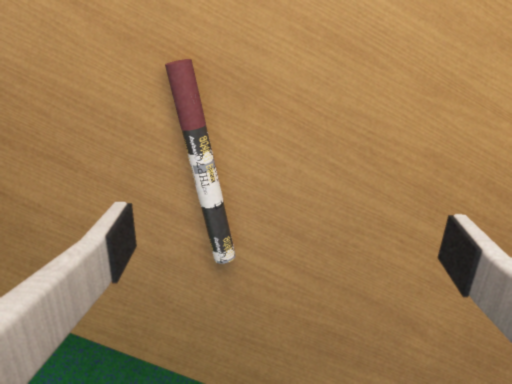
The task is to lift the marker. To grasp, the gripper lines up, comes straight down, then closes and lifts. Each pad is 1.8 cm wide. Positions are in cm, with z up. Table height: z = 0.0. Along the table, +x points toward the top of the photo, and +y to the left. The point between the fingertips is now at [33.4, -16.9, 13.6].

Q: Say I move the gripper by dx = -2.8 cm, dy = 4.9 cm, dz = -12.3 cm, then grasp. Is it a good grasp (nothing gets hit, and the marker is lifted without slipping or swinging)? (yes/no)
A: no

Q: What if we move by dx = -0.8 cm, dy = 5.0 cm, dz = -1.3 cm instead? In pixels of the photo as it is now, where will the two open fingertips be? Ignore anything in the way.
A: [20, 223] and [295, 234]

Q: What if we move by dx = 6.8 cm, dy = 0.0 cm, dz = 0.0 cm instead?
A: [105, 16] and [488, 28]
